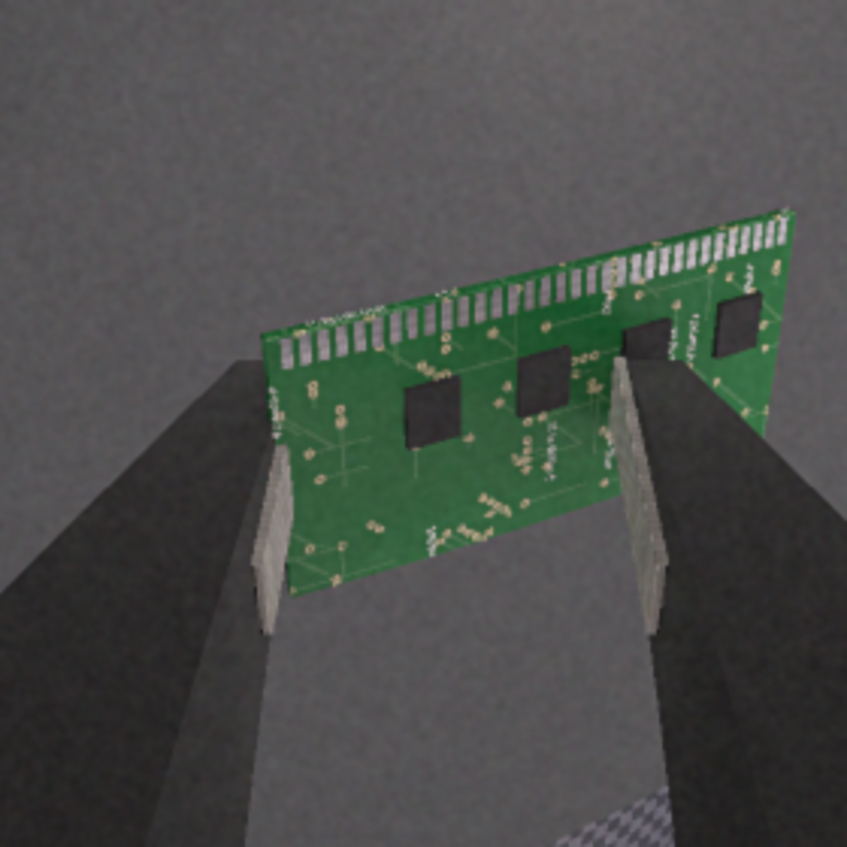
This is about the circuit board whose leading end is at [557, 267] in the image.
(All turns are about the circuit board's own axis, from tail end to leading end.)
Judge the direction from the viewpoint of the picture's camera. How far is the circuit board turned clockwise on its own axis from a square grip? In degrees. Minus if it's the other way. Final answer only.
-26

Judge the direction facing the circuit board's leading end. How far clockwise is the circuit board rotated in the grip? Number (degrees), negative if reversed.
-26
